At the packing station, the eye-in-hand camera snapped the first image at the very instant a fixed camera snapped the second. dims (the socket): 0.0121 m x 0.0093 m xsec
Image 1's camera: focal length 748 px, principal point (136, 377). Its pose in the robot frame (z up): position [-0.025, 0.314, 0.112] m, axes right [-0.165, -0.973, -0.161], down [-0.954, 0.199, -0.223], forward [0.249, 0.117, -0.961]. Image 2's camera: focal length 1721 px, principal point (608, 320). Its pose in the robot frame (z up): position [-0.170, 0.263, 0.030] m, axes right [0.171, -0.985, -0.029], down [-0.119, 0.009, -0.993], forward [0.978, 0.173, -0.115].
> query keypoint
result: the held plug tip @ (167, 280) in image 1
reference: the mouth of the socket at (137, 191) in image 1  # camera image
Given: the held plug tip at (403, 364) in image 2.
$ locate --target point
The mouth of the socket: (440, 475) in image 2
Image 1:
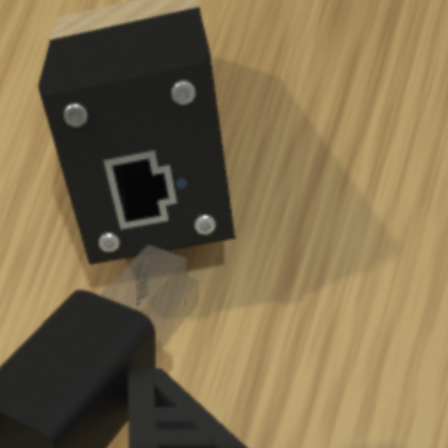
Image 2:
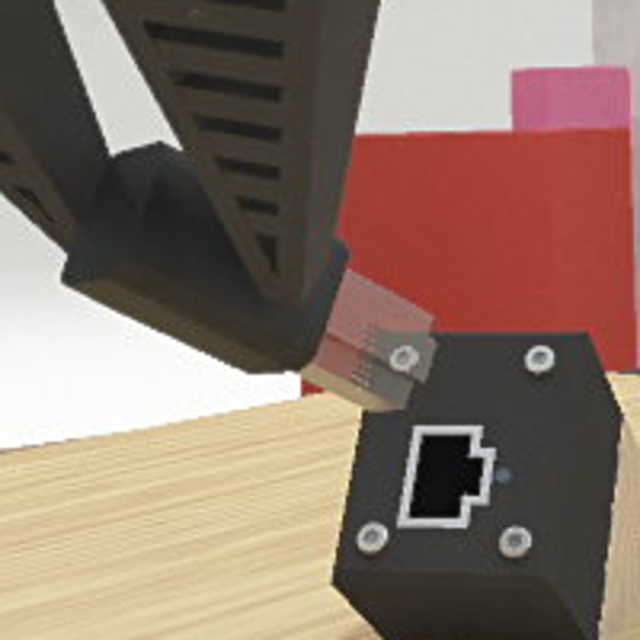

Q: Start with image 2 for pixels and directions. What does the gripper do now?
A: Swing the held plug's rear end 32° right and 3° down in the image, pivoting on its tip. Turn it 12° counterclockwise, as seen from its rear end. Shift the held plug 4.6 mm left and 0.5 mm up in the image. Then slide it straight in.

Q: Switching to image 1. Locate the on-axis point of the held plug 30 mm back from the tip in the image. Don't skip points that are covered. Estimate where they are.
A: (56, 407)

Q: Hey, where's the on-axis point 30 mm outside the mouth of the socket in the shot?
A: (138, 279)

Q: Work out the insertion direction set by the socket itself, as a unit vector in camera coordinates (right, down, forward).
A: [0.00, -0.65, 0.76]

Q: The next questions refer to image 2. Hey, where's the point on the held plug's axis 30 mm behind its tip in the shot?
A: (185, 251)

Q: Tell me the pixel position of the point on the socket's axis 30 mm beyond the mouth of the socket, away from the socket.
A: (369, 370)

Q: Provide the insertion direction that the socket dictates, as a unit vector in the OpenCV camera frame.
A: [0.19, 0.48, 0.86]

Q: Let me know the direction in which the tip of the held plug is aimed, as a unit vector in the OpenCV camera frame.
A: [0.68, 0.41, 0.61]

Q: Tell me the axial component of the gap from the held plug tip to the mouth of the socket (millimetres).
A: 31.7 mm

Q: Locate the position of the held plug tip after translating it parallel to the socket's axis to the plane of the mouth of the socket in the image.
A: (474, 476)

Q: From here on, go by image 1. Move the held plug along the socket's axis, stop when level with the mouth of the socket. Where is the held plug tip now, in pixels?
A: (161, 186)

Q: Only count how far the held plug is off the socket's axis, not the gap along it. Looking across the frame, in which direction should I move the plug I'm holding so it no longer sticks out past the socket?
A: To the left.

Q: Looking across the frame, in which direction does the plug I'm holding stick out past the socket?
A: To the right.
